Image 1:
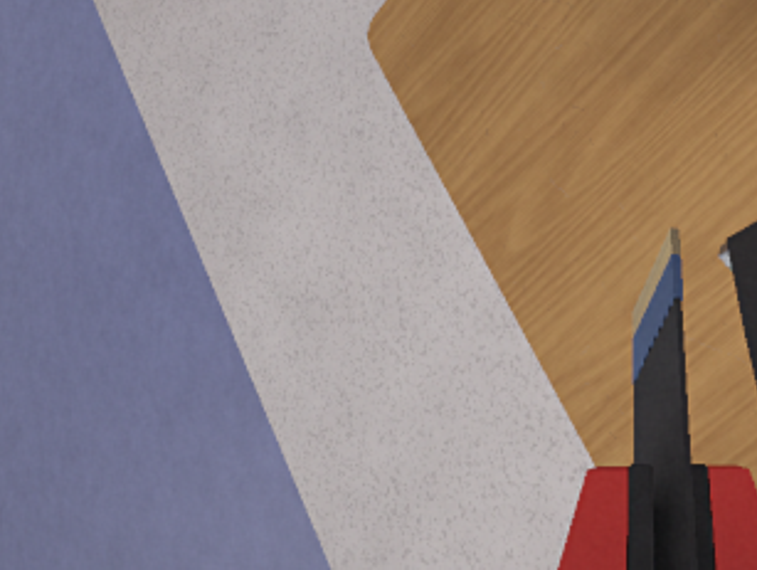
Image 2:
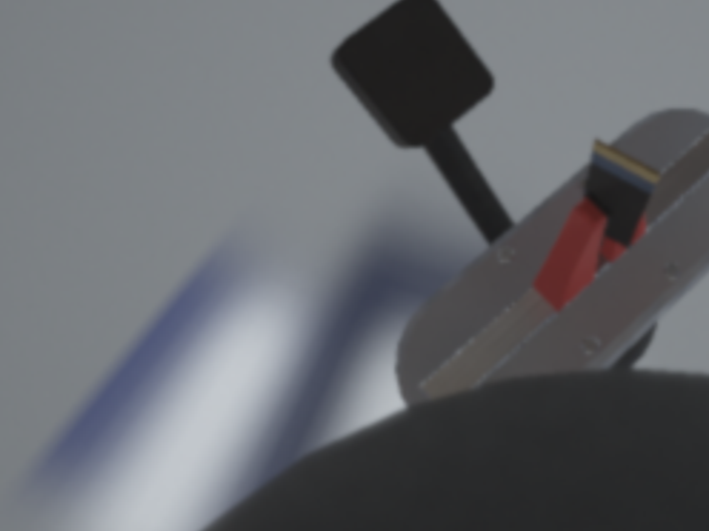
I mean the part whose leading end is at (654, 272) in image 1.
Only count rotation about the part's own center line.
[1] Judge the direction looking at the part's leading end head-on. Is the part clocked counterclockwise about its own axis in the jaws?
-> yes
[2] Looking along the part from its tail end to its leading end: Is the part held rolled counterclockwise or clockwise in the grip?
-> clockwise
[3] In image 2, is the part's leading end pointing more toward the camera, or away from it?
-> toward
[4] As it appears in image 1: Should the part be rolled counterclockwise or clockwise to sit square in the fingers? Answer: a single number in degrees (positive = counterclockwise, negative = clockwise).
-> 18
